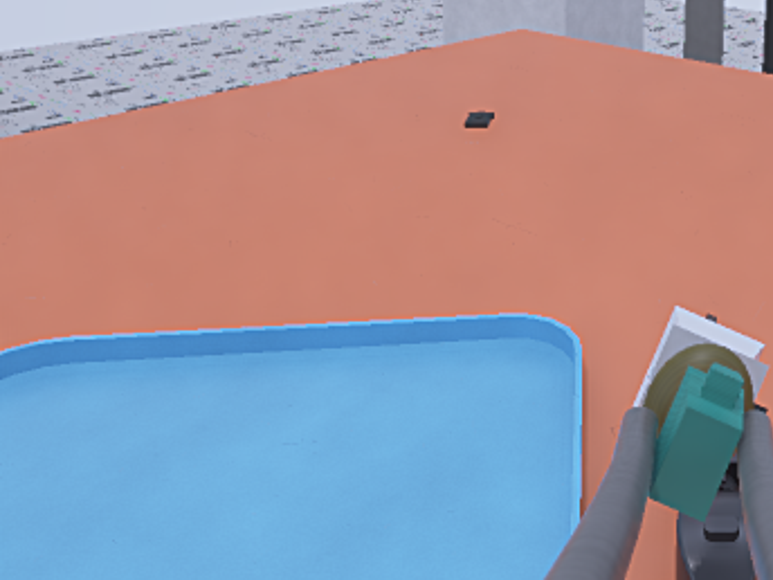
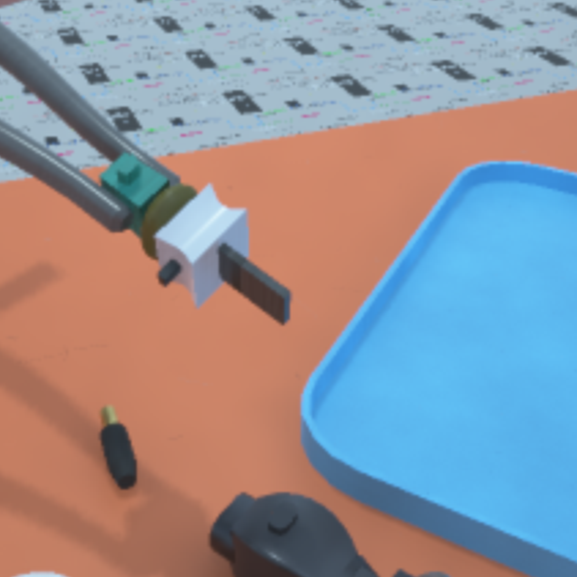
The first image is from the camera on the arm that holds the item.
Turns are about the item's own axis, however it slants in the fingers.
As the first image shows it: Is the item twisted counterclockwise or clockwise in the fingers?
Clockwise
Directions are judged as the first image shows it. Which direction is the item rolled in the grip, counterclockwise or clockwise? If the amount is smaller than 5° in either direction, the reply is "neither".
Clockwise
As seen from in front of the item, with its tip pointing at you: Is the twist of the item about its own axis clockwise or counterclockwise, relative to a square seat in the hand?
Counterclockwise
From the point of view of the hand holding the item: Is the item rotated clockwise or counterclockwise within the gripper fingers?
Clockwise
